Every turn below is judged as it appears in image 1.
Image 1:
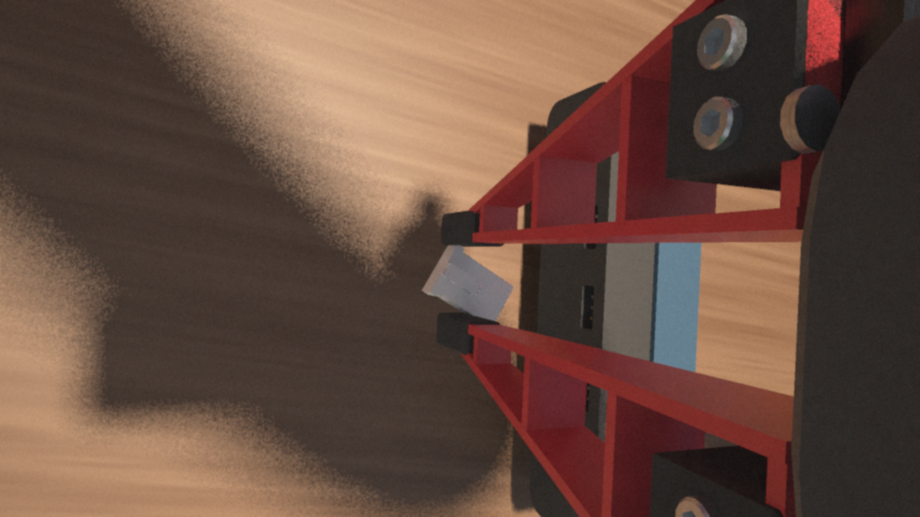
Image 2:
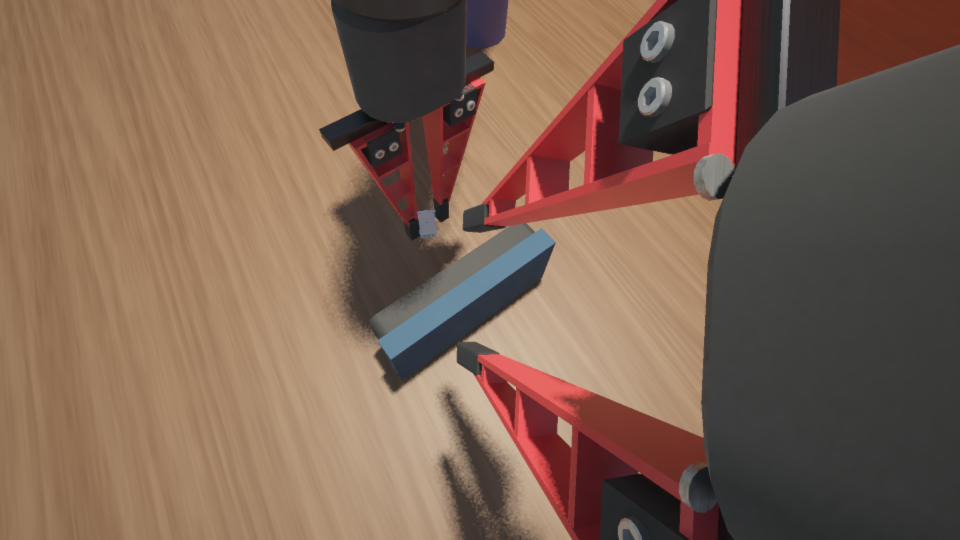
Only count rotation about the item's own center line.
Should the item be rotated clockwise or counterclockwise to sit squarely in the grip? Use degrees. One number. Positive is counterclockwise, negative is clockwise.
0
